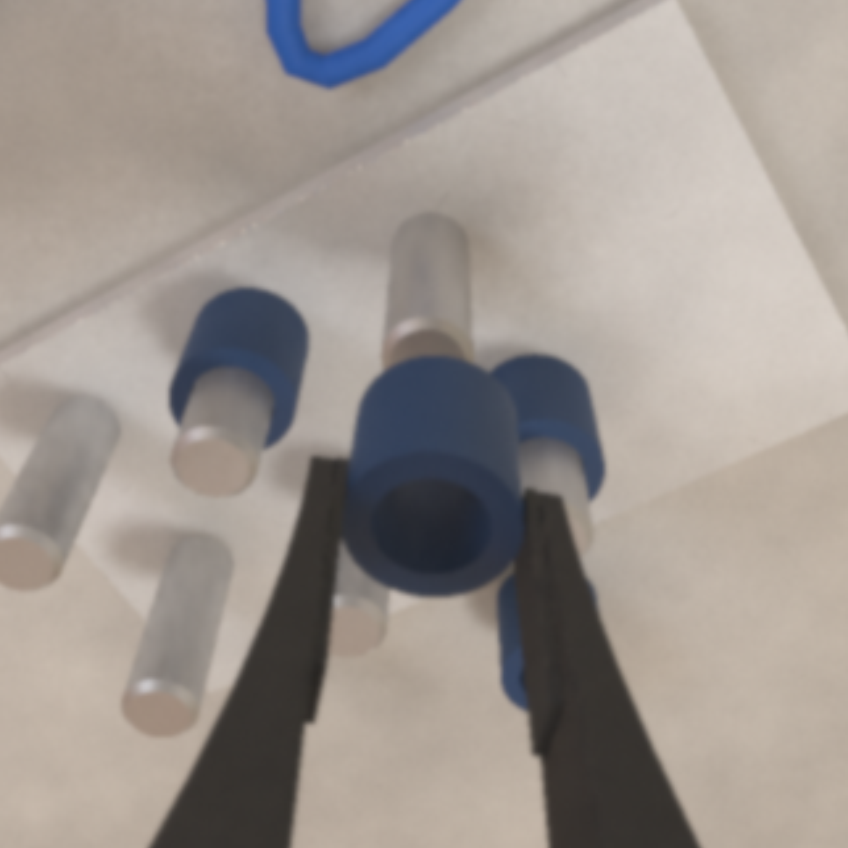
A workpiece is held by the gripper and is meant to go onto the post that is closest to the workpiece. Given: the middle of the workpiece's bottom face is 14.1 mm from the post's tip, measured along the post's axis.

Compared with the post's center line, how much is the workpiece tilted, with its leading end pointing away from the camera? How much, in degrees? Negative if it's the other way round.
0
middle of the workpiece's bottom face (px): x=436, y=422
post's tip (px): x=427, y=361
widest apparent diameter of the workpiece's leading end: 161 px
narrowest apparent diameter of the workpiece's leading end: 133 px
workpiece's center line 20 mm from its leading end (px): x=431, y=526
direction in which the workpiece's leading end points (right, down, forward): [0.05, -0.40, 0.92]
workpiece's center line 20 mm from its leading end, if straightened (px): x=435, y=527
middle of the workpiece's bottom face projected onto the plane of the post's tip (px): x=437, y=363
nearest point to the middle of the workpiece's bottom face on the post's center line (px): x=425, y=420
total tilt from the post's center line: 1 deg
